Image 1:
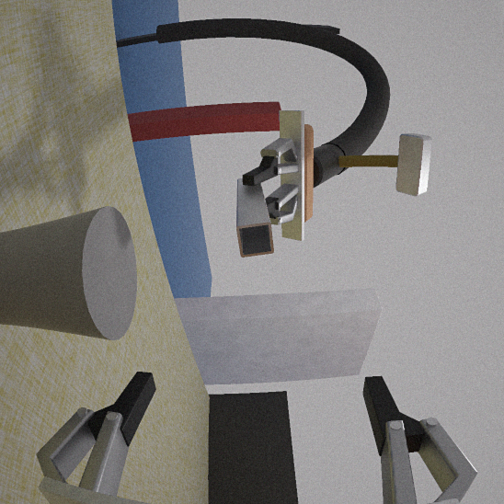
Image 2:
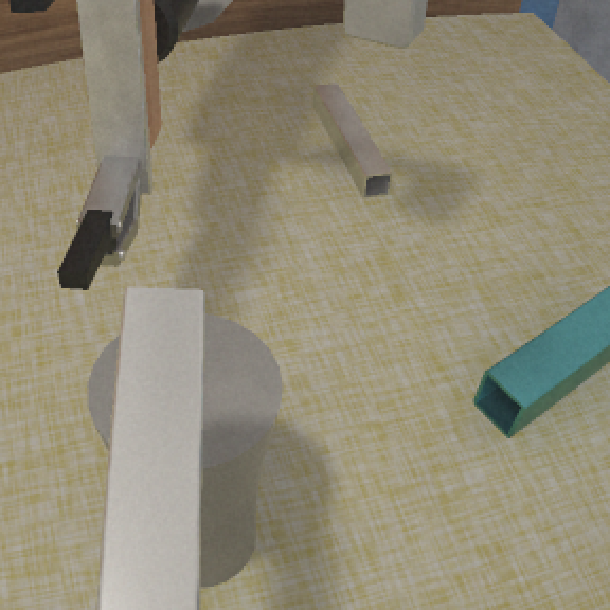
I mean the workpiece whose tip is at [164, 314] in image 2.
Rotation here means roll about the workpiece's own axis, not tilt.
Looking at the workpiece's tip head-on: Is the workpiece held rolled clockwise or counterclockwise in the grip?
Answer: counterclockwise

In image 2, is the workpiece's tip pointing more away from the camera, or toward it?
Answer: away

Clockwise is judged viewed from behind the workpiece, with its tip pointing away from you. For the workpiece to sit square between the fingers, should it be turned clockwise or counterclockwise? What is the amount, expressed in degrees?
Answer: 3.9° counterclockwise
